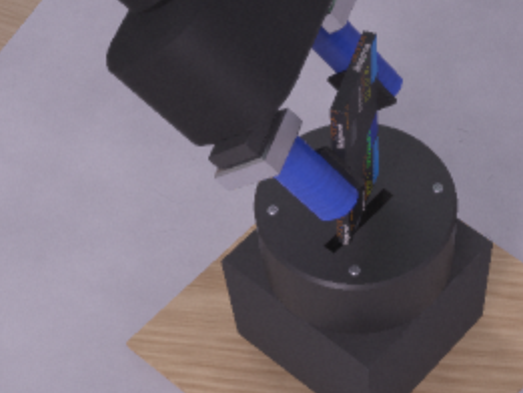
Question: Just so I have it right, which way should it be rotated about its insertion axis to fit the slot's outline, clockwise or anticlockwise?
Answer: Clockwise
